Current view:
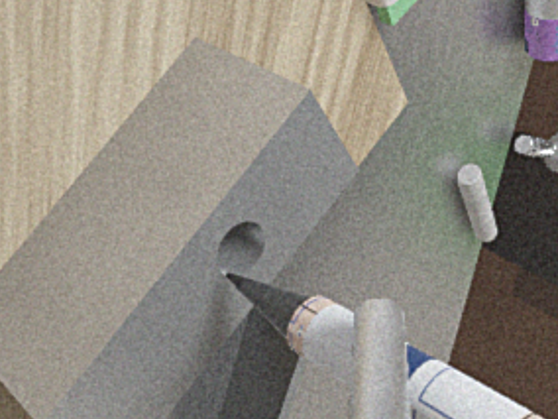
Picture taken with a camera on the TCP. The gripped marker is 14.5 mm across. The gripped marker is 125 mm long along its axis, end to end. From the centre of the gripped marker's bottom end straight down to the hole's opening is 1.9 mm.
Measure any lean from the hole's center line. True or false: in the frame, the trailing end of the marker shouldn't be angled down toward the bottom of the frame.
False
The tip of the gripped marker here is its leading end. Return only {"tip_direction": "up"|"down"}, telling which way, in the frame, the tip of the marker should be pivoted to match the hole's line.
{"tip_direction": "up"}
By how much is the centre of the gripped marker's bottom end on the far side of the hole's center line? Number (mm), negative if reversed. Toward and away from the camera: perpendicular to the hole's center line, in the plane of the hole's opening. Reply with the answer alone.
-0.8
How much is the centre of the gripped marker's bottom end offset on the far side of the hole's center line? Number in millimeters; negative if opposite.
-0.8
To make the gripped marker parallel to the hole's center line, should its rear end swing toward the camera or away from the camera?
away
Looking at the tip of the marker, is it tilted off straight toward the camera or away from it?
Away
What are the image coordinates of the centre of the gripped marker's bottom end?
[227, 275]
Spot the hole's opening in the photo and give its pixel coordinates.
[241, 249]
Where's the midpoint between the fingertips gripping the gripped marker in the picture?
[379, 361]
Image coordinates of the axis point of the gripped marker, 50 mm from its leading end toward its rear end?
[367, 359]
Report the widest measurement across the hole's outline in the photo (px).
60 px
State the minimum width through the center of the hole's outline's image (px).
42 px
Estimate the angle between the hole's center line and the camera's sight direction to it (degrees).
48 degrees
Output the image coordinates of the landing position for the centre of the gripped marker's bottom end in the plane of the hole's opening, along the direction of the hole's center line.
[223, 271]
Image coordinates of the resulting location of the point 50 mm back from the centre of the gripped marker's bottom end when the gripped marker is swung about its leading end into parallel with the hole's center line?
[367, 375]
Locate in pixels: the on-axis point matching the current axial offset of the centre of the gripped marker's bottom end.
[246, 252]
